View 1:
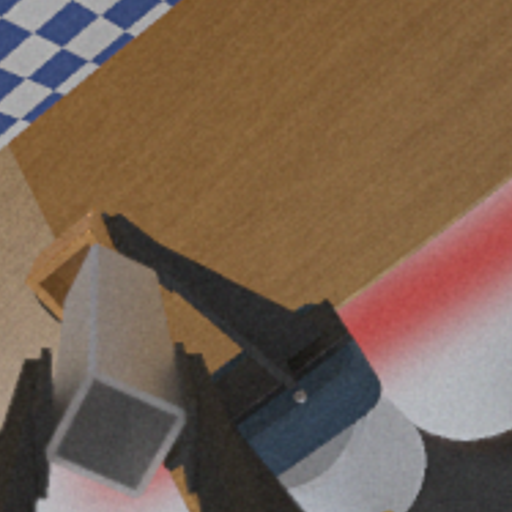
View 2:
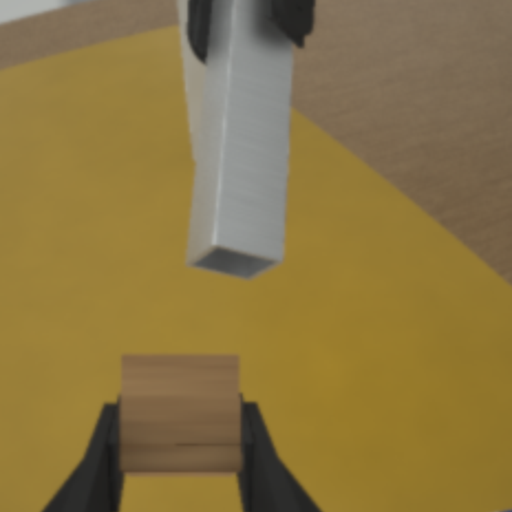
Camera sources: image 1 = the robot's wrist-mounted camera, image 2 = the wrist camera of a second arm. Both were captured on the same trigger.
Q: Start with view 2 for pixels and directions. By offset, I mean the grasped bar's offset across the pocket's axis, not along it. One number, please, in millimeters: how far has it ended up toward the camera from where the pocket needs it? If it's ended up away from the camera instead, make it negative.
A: -1.6 mm
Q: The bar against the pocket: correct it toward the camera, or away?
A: toward the camera
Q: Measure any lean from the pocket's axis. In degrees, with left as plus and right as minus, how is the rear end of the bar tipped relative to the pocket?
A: -6°
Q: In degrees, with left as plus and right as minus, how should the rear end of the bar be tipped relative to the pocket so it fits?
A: +6°
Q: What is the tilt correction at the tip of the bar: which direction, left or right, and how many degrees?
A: Right, 6°
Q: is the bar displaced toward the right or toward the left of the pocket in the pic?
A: toward the right
